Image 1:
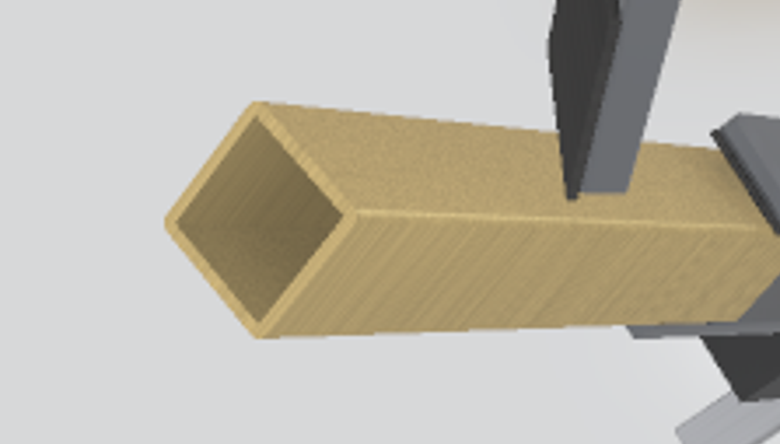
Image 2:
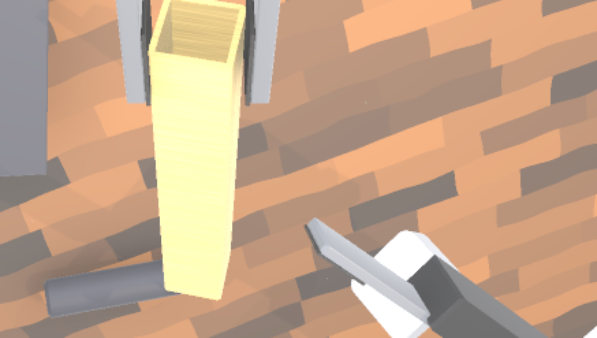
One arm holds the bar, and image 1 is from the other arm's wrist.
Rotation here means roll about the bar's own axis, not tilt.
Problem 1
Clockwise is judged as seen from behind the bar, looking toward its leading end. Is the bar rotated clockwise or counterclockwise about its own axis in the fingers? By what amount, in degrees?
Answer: Clockwise, 12 degrees

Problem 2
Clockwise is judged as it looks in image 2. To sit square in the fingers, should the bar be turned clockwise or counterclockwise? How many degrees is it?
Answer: Counterclockwise, 12 degrees

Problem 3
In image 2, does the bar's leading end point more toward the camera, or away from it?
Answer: Away

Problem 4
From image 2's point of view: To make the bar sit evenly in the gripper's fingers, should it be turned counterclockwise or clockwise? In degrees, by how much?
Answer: Counterclockwise, 12 degrees
